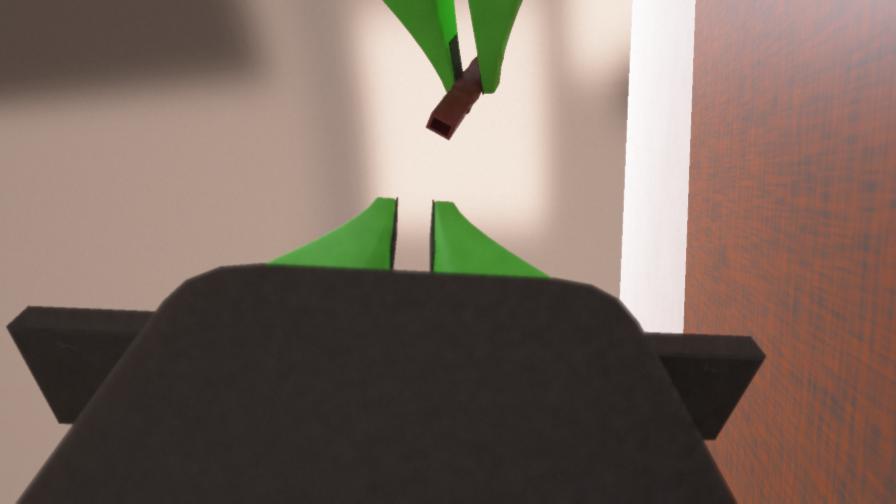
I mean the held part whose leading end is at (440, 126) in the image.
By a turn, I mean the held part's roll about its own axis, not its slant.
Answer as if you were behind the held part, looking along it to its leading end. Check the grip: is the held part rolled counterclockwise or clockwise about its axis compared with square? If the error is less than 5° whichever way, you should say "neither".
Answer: Counterclockwise

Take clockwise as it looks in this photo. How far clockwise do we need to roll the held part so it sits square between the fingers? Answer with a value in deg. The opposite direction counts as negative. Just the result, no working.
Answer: -32

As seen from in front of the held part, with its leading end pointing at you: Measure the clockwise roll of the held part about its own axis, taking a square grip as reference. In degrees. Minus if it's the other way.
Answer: 32
